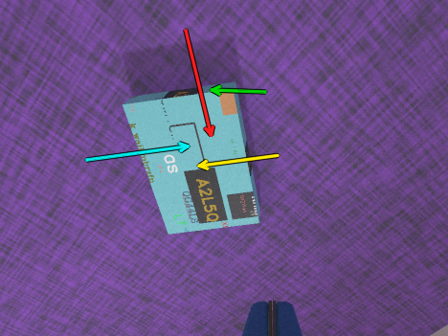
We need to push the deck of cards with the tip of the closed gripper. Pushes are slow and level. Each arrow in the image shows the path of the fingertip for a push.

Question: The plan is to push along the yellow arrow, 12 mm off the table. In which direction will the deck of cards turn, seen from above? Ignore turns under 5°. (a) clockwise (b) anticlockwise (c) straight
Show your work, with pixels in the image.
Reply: The push goes from (277, 155) to (199, 165).
In the image, it goes mostly left.
The center of mass is at (199, 163).
The push's line passes through the center of mass.
Pushing left, through the center of mass, slides it with almost no turn.
Answer: c
